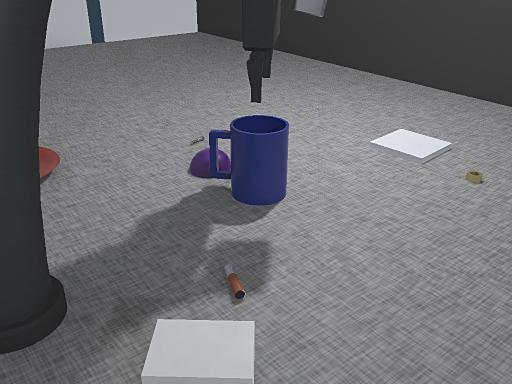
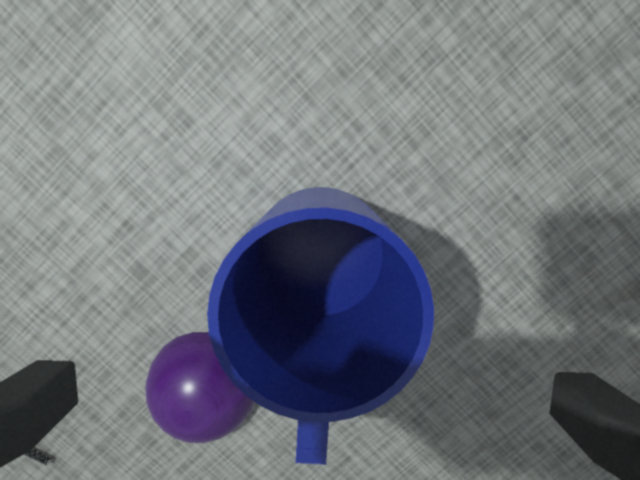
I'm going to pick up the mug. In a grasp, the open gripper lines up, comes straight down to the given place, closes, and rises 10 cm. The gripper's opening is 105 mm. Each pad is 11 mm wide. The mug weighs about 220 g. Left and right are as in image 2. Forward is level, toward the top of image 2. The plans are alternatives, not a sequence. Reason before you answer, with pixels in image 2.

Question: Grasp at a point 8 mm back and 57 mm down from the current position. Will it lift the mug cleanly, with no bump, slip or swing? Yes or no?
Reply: Open fingertips: (168, 321) and (463, 328)
Their height above the table: 85 mm
Way in: clear.
The fingers overlap it by 11 mm from their tips.
Width at the pads: 72 mm
Once gripped, the pads press on it head-on.
Weight: about 220 g
Center of mass: (319, 288), 1 mm horizontally from the middle of where it's gripped
The pads can hold that.
Answer: Yes

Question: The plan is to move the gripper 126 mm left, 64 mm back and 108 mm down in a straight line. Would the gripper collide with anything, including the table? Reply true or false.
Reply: Path of the gripper's tip: (314, 388) to (65, 391)
Height above the table: 142 mm to 34 mm
After 78 mm, a finger hits the mug at (333, 411).
Answer: true
